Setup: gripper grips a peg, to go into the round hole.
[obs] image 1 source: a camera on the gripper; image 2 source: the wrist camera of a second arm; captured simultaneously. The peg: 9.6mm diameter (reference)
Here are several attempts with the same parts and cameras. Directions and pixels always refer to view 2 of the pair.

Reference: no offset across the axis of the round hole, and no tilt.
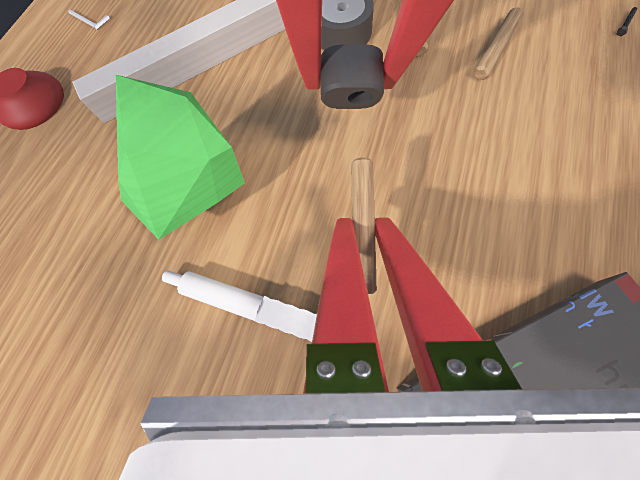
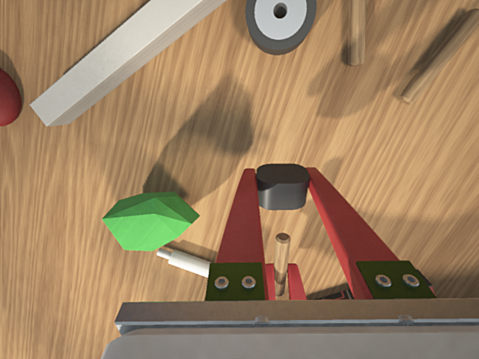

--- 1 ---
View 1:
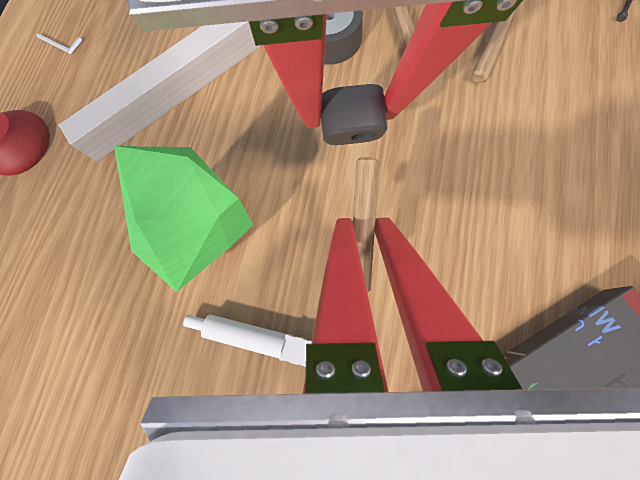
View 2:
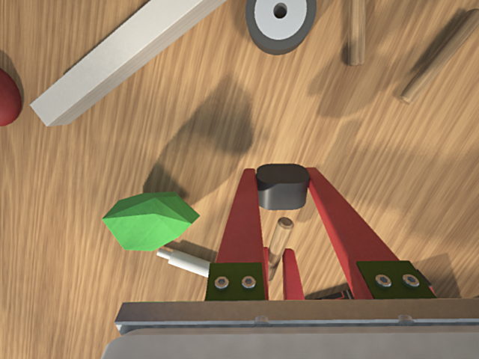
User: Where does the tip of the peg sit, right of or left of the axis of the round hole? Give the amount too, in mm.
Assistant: 1.0 mm right
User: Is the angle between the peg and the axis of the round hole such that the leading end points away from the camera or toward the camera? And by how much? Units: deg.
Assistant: 3 degrees toward
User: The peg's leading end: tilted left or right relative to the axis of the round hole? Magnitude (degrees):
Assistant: 10 degrees right
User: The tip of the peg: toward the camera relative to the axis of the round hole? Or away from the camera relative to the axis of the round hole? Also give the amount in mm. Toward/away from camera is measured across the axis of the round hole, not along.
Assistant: 5.4 mm toward
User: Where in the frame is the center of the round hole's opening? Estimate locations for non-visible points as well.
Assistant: x=286, y=200
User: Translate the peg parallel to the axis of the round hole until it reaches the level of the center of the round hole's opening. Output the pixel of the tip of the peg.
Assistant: x=287, y=206
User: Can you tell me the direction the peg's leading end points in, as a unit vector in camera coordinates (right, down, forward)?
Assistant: [0.13, -0.78, -0.61]
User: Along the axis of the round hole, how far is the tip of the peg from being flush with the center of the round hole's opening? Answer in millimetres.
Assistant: 10.8 mm

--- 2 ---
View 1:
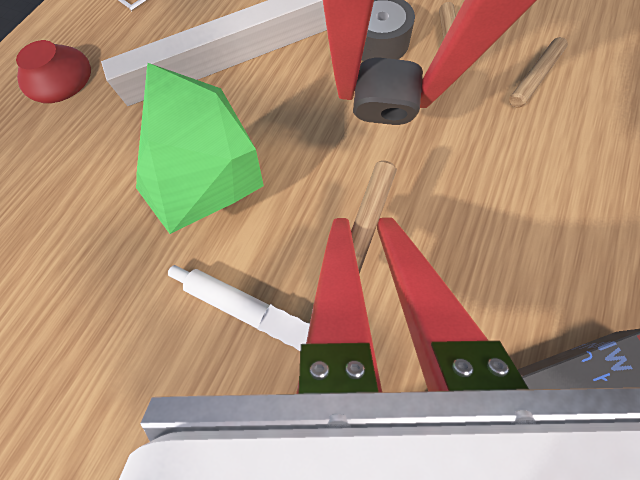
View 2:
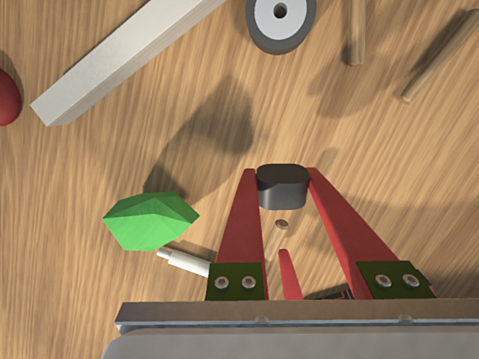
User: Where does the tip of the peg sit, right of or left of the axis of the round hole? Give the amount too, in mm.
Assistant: 1.0 mm left
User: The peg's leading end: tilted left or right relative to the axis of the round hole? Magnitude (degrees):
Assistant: 14 degrees right
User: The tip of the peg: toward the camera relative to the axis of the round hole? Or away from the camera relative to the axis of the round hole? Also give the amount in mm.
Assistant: 4.1 mm away
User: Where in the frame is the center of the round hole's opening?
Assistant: x=286, y=200
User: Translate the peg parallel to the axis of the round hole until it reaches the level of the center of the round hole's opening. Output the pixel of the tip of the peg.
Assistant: x=285, y=196
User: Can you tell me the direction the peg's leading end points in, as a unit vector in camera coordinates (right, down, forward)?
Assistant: [0.22, -0.82, -0.52]
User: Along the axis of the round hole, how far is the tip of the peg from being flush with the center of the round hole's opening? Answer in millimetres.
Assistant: 20.6 mm

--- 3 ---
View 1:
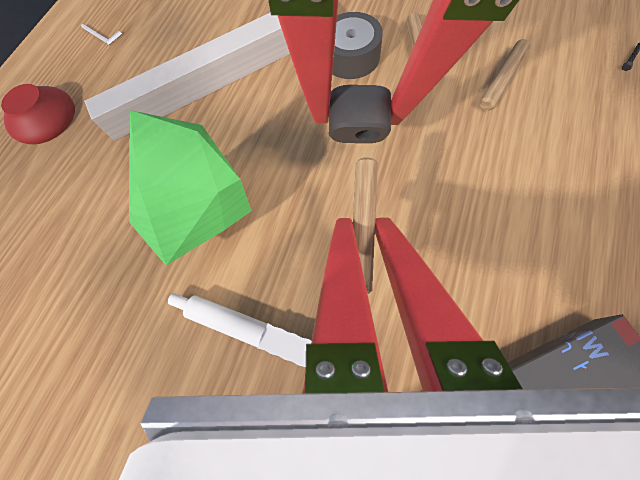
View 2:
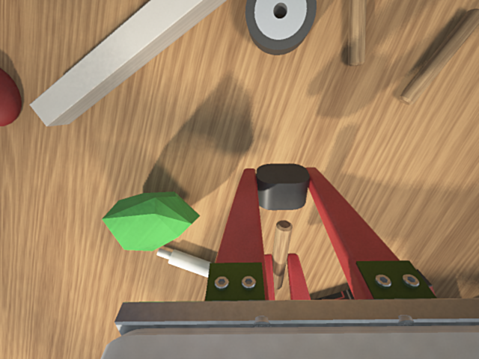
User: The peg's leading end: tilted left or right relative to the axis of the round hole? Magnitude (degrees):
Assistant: 2 degrees right
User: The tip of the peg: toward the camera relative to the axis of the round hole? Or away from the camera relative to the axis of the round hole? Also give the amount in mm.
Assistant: 5.0 mm toward
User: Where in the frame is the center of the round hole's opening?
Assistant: x=286, y=200
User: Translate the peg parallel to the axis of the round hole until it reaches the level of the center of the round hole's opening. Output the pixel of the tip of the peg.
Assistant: x=286, y=206
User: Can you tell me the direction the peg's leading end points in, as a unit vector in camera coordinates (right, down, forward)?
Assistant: [0.02, -0.84, -0.54]
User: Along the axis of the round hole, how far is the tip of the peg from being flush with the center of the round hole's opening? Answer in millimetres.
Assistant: 13.2 mm
